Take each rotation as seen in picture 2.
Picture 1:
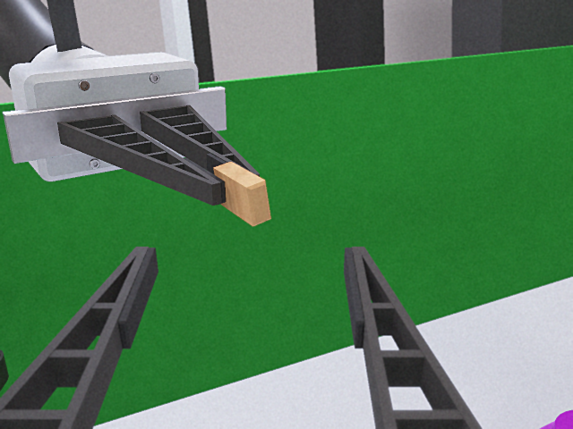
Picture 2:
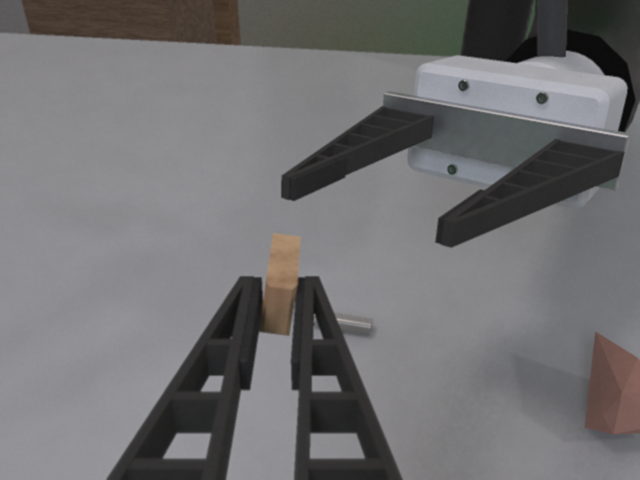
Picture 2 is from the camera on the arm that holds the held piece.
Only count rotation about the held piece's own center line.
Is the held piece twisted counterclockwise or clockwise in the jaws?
Clockwise
